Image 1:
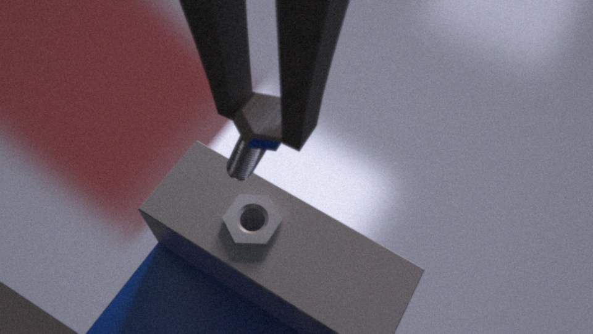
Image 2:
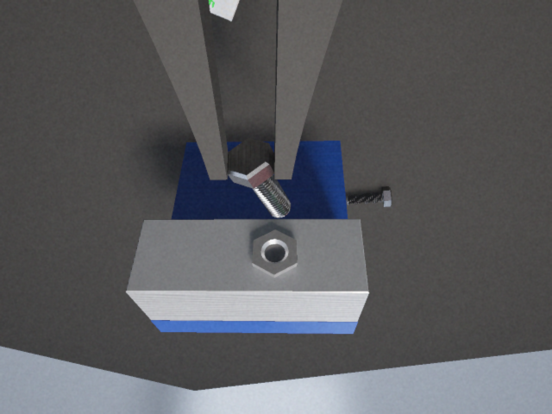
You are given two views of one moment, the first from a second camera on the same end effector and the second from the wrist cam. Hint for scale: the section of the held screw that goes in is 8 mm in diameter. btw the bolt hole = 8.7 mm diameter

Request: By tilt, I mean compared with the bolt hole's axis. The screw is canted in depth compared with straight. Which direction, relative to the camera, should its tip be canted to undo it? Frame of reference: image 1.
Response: Toward the camera
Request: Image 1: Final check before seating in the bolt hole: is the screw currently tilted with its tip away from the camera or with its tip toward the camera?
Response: It is tilted with its tip 6° away from the camera.
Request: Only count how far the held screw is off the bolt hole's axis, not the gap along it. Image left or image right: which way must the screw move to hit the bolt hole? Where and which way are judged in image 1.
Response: Image right
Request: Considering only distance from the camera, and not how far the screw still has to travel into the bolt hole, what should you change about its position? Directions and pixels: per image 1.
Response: Move it closer to the camera
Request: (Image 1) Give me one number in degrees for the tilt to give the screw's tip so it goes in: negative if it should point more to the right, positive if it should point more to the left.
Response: -16°
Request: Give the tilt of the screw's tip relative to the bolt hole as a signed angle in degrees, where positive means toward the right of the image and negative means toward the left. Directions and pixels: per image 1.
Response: -16°
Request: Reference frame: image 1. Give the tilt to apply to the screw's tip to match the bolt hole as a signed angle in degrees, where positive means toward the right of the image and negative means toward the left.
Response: +16°
